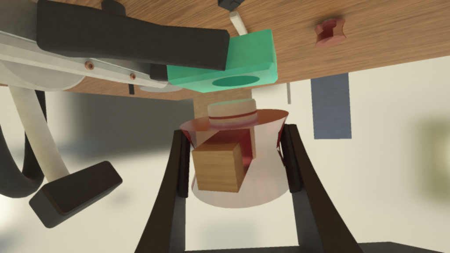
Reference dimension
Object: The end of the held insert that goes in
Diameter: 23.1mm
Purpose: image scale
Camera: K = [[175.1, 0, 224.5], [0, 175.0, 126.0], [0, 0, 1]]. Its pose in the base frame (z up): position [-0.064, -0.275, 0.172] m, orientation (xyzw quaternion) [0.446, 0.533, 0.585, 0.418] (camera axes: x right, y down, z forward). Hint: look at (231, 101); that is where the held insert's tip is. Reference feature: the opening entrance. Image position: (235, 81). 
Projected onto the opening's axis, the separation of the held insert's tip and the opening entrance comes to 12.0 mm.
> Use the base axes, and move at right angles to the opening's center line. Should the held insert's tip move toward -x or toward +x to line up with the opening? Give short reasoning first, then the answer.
Move to the right ≈ 3.1 mm, along [-0.31, 0.95, 0.00]
Move further from the camera ≈ 13.9 mm, along [0.95, 0.31, -0.01]
x: 3.1 × -0.31 + 13.9 × 0.95 = 12.2 mm
Final answer: +x
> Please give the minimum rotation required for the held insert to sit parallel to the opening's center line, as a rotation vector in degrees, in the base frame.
[5, -8, 0]
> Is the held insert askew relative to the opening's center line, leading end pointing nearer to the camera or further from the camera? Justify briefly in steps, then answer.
Leading end at (231, 101)
30 mm back along its center line: (238, 160)
If it were straight, that would be at (235, 164)
The difference has a component of 2.4 px further from the camera
At about 0.51 px/mm, that's 2.4 / 0.51 = 4.7 mm
Its tail end leans asin(4.7 / 30) = 9° that way, so its leading end points nearer to the camera
Final answer: nearer
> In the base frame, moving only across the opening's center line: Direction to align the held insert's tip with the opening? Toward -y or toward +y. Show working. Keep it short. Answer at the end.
Move to the right ≈ 3.1 mm, along [-0.31, 0.95, 0.00]
Move further from the camera ≈ 13.9 mm, along [0.95, 0.31, -0.01]
y: 3.1 × 0.95 + 13.9 × 0.31 = 7.3 mm
Final answer: +y
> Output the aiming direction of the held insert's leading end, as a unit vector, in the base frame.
[-0.14, -0.10, -0.98]
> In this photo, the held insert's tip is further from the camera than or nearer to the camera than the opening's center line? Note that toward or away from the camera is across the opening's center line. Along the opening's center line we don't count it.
nearer
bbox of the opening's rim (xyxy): [211, 75, 259, 86]
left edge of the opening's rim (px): (212, 83)
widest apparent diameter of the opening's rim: 48 px
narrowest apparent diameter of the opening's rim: 10 px
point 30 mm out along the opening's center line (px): (239, 135)
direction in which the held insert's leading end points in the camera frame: [-0.13, -0.97, -0.20]
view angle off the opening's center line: 79°
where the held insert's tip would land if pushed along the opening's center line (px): (229, 76)
